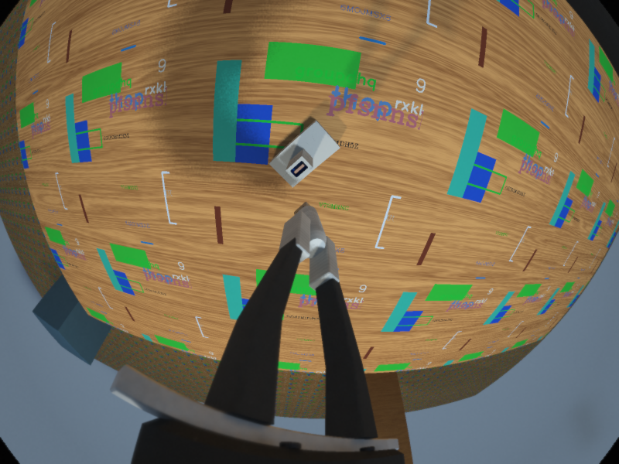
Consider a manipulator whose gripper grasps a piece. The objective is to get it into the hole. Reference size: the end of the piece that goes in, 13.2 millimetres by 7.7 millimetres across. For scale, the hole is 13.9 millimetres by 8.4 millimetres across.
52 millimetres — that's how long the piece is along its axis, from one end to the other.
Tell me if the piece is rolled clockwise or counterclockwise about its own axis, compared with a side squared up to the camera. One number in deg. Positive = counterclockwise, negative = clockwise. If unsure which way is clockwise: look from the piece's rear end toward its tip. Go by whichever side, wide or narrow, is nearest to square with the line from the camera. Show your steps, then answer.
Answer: Across its tip, its midline runs from [296, 215] to [309, 204]
Square to the camera, that would run from [294, 211] to [311, 207]
So it's rolled about 30° counterclockwise
Answer: 30

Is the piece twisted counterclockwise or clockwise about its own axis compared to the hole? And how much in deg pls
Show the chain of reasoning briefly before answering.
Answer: Across its tip, its midline runs from [296, 215] to [309, 204]
Matched to the hole, that would run from [296, 215] to [309, 204]
So it's rolled about 0°
Answer: 0 deg

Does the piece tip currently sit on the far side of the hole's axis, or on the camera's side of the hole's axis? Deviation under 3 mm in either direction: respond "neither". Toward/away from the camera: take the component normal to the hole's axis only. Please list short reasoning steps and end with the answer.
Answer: Tip at [302, 209], hole at [299, 169]
Gap along the axis ≈ 29.2 mm
Pushed straight in, it lands at [304, 195]
Its miss has a component of 25.3 px away from the camera
Scale that way ≈ 1.07 px/mm
Offset = 25.3 / 1.07 = 23.6 mm
Answer: far side

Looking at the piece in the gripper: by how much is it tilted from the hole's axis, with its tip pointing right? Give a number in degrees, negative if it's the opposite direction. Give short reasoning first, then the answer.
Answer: Tip at [302, 209]
50 mm back along its center line: [312, 247]
If it were straight, that would be at [299, 247]
The difference has a component of 12.9 px right
At about 1.68 px/mm, that's 12.9 / 1.68 = 7.7 mm
Its rear end leans asin(7.7 / 50) = 9° that way, so its tip points left
Answer: -9
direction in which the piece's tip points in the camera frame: [-0.14, -0.53, 0.84]
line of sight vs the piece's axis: 27 deg
